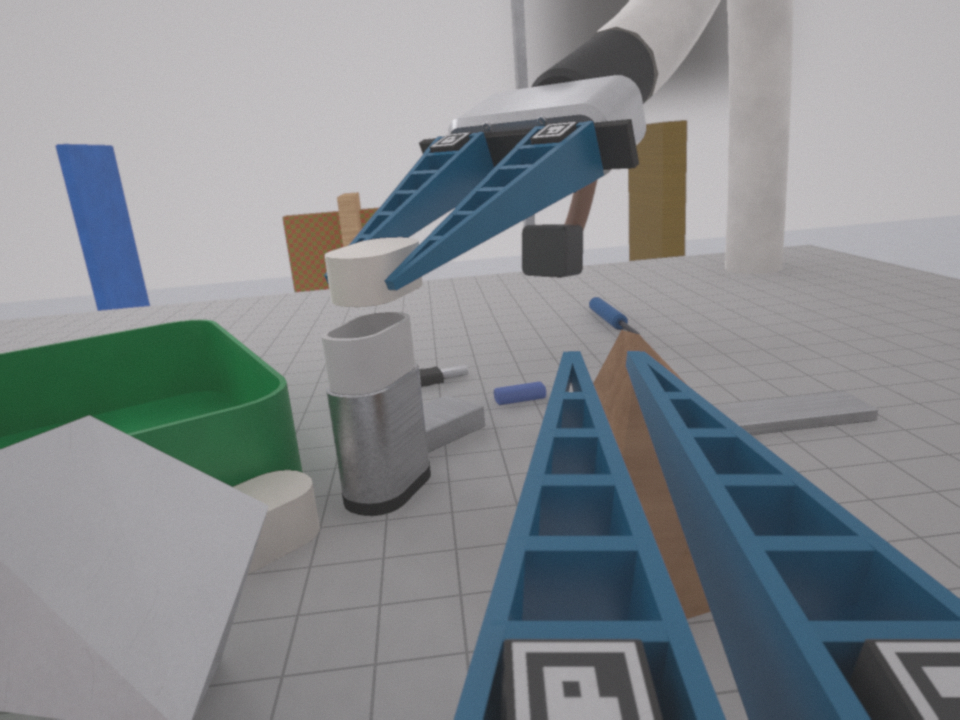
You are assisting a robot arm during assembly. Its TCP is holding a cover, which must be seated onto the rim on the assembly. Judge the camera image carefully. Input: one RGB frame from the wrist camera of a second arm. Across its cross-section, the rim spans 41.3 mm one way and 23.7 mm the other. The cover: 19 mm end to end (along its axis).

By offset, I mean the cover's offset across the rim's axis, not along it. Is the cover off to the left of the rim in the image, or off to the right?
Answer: It's off to the right.
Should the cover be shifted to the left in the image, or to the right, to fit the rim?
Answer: It should be shifted to the left.
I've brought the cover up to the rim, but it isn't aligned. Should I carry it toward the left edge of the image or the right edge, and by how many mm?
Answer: The left edge, 6.2 mm
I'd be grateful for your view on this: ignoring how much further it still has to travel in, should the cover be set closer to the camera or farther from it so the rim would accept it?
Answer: closer
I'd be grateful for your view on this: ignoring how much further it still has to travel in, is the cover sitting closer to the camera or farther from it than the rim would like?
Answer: farther
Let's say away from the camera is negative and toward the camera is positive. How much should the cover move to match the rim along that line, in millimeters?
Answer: +26.0 mm
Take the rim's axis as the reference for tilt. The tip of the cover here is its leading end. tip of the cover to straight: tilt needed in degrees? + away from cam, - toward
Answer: -2°
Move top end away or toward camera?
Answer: away
